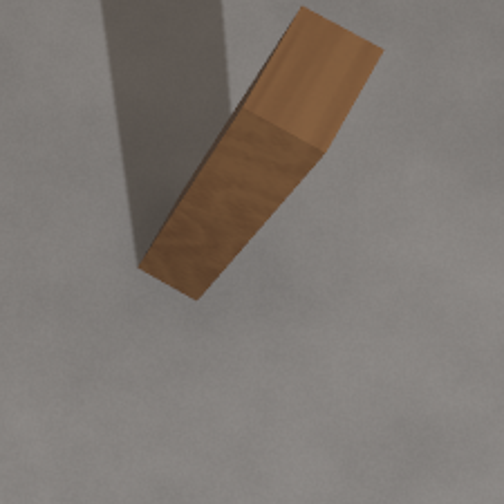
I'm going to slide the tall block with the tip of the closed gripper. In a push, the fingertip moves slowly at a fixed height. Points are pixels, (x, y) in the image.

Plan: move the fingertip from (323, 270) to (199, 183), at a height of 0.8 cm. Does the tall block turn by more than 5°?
Yes
